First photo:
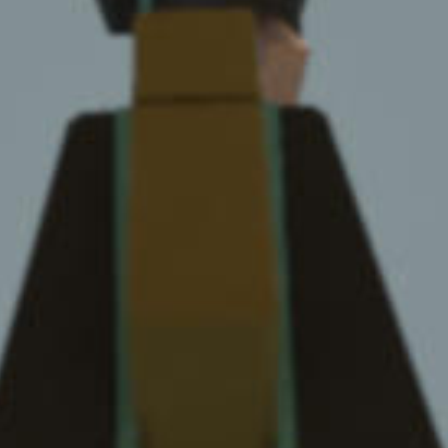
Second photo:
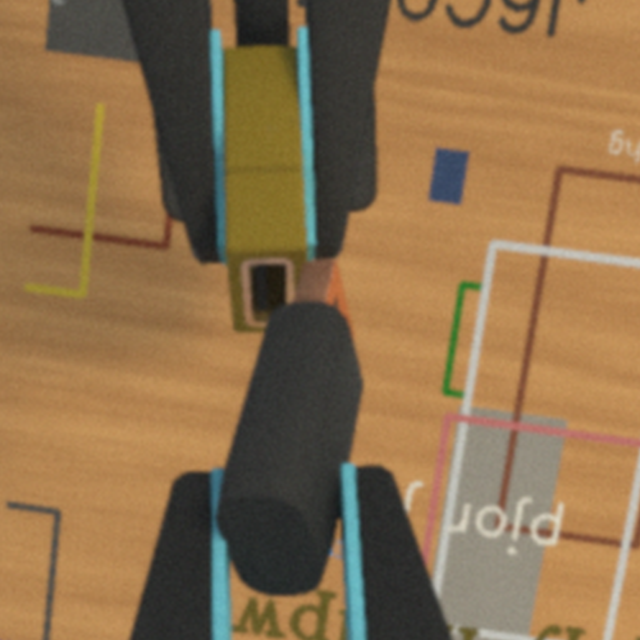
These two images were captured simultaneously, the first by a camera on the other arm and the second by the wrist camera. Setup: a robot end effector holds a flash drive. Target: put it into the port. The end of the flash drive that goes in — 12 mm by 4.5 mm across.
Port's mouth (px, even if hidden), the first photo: [196, 91]
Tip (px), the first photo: [277, 104]
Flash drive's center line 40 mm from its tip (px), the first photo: [197, 4]
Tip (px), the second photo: [329, 299]
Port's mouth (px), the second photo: [268, 293]
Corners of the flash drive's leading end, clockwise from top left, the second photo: [302, 261], [336, 256], [355, 334], [323, 338]
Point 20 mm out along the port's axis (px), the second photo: [272, 417]
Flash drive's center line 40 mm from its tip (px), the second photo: [278, 513]
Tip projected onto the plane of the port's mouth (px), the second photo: [327, 260]
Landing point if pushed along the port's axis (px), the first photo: [281, 143]

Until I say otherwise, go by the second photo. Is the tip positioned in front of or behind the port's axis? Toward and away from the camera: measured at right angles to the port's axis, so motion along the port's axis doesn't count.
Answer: In front

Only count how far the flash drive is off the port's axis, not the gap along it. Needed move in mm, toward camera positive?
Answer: -6.3 mm

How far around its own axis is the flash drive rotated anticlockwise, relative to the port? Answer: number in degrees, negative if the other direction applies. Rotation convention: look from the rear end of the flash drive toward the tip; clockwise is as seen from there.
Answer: 15

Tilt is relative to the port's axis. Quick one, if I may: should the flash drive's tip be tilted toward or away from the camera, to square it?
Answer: Toward

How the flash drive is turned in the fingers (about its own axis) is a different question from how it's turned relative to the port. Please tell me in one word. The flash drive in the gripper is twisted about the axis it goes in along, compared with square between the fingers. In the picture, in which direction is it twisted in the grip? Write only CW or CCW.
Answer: CCW

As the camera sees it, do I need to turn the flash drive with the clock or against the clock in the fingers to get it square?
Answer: with

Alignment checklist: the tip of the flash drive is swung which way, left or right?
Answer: right

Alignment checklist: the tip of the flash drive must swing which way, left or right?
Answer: left

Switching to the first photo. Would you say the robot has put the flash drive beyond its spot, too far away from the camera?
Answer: Yes

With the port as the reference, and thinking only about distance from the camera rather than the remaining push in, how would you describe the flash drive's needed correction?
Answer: Closer to the camera

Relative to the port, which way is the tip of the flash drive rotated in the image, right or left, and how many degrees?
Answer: Right, 12 degrees

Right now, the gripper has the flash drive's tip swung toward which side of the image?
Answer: Right

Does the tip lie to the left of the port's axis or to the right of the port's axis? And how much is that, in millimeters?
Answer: Right, 7.7 mm

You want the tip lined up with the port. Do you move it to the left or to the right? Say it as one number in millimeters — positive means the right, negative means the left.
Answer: -7.7
